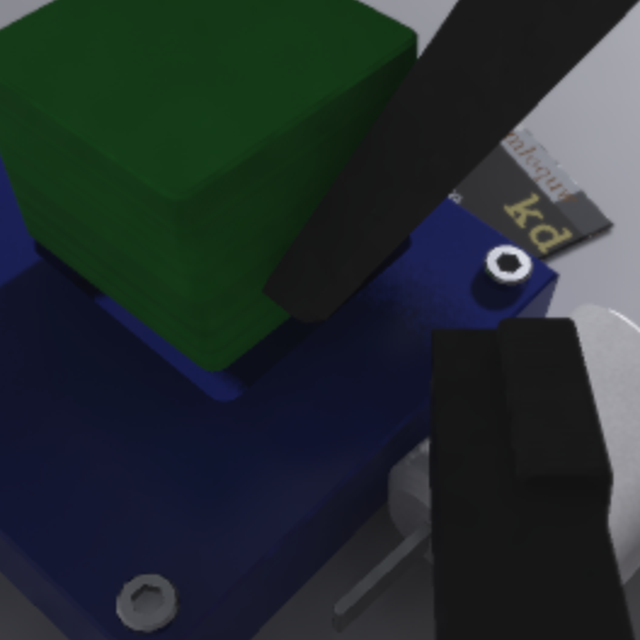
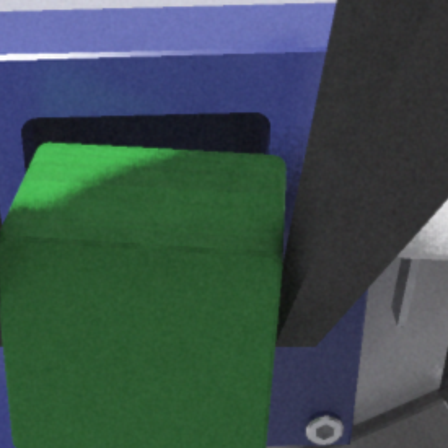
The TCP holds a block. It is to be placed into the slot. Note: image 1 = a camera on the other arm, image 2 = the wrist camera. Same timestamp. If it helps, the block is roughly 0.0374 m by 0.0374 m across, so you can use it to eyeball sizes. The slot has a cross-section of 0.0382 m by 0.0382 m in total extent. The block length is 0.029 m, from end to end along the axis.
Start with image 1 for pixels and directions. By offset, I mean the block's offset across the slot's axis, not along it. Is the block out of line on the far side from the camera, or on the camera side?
On the camera side, 2 mm.
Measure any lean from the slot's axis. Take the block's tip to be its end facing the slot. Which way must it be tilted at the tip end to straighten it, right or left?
left
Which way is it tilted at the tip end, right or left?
right
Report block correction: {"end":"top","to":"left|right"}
{"end":"top","to":"right"}
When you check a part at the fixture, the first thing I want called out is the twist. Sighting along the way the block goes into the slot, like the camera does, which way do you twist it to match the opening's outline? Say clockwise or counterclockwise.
counterclockwise
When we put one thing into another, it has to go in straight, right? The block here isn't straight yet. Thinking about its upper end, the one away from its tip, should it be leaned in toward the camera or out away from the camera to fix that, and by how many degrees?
In toward the camera, 5.3 degrees.
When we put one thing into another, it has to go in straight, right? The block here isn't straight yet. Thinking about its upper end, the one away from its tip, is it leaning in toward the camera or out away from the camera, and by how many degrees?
Out away from the camera, 5.3 degrees.
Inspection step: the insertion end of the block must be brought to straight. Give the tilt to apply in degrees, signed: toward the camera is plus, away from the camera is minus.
-5.3°
